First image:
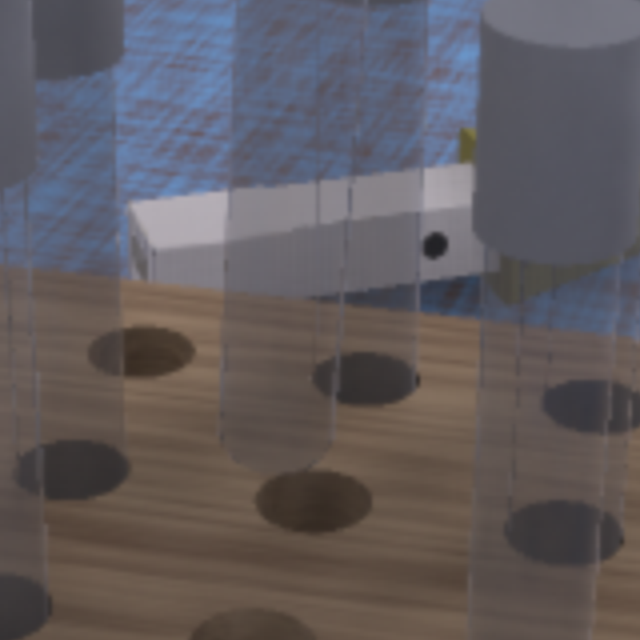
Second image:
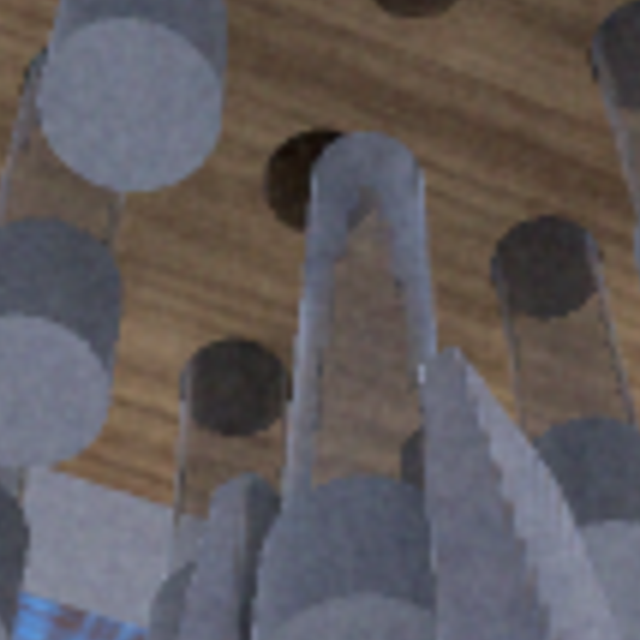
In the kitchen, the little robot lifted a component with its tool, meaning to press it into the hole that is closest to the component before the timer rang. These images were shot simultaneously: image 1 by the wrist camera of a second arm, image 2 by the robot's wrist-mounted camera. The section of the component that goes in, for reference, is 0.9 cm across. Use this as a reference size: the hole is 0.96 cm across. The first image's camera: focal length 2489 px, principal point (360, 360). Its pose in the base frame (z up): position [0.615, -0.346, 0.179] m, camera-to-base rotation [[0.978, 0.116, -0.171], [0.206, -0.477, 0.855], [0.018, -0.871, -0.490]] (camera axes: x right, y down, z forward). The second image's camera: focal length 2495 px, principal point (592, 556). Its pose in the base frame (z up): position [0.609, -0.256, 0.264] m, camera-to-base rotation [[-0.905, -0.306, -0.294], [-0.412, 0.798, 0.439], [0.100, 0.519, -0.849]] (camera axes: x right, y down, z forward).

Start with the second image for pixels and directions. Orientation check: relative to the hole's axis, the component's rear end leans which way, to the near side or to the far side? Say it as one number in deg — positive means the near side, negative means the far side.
8.4
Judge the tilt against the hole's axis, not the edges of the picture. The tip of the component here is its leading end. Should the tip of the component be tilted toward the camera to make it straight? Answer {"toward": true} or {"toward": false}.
{"toward": true}
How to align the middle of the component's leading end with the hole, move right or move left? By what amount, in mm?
Left, 4 mm
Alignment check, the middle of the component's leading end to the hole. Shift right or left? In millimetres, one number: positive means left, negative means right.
4
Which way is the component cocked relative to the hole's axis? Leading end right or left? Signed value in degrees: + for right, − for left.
1.1
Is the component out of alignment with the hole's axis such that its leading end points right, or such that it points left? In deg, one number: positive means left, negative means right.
-1.1
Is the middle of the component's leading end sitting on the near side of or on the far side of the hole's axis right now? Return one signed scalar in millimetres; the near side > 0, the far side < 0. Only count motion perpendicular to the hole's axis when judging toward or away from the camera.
3
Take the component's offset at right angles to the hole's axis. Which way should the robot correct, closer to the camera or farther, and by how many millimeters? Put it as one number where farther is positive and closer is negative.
+3 mm
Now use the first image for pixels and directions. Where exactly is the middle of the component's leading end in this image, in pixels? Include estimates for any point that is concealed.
(275, 441)
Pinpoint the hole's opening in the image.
(313, 500)
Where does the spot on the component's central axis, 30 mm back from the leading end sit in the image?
(294, 113)
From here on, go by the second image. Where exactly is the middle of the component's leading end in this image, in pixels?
(367, 184)
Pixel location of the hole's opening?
(321, 183)
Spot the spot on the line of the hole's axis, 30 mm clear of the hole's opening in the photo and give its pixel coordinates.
(324, 346)
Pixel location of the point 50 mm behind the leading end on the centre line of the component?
(366, 391)
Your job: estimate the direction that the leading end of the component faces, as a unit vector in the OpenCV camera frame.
[-0.08, -0.39, 0.92]
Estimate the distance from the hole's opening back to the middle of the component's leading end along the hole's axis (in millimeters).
8 mm
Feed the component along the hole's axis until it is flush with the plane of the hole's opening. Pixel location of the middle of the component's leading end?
(365, 146)
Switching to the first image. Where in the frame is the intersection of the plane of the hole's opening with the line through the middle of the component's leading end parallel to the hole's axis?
(275, 526)
